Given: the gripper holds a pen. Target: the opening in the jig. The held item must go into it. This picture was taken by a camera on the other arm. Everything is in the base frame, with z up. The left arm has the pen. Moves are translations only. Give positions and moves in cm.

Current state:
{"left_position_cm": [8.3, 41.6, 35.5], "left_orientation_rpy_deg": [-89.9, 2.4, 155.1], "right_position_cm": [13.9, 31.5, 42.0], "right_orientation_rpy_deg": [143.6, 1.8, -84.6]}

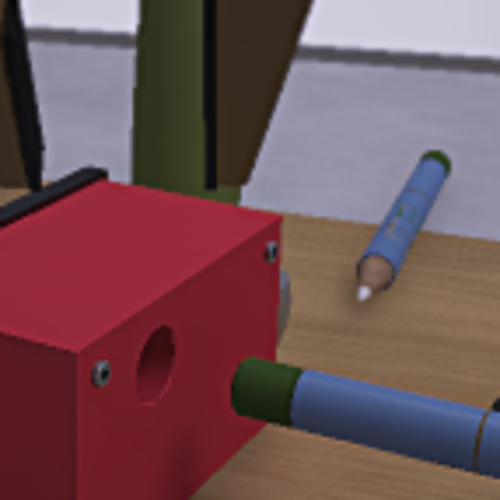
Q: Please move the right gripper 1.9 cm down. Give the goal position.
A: [13.9, 31.5, 40.1]

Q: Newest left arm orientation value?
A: [-89.9, 2.4, 155.1]
